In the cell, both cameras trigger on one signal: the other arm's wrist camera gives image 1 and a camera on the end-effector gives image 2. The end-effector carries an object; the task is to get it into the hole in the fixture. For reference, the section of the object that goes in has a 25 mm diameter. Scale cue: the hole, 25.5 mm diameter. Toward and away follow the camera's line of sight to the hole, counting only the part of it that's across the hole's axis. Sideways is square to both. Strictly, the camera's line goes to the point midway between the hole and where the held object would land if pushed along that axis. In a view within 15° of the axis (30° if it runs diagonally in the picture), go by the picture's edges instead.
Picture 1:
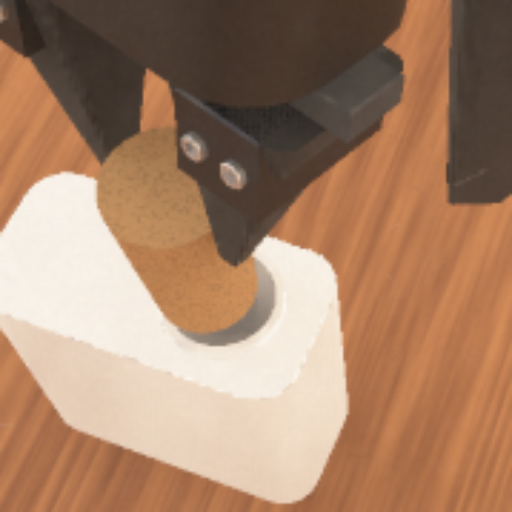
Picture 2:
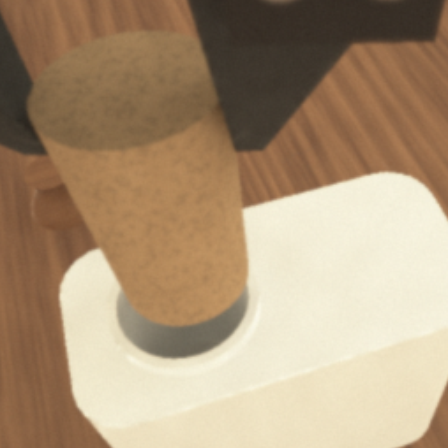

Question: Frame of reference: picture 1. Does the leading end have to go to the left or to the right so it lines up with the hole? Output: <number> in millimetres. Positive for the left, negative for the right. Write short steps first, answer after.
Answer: Leading end at (206, 285), hole at (221, 296)
Gap along the axis ≈ 5.8 mm
Pushed straight in, it lands at (210, 298)
Its miss has a component of 11.1 px to the left
Scale that way ≈ 4.4 px/mm
Offset = 11.1 / 4.4 = 2.5 mm
=> -2.5
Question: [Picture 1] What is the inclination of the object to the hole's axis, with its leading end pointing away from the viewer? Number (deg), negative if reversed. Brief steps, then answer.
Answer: If it were straight, the object would be seen about 32° from end-on
It's seen about 29° from end-on
Its back end leans 32 - 29 = 3° toward the viewer, so its leading end points away from the viewer
=> 3
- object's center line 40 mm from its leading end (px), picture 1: (166, 190)
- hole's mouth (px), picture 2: (182, 298)
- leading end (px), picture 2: (186, 273)
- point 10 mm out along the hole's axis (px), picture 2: (172, 269)
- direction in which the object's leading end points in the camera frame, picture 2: [0.05, 0.62, 0.79]
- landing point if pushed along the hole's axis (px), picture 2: (192, 289)
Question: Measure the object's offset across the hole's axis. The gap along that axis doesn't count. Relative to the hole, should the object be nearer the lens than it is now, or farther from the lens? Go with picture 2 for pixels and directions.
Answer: Nearer
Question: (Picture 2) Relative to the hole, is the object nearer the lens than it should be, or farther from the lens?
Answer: Farther
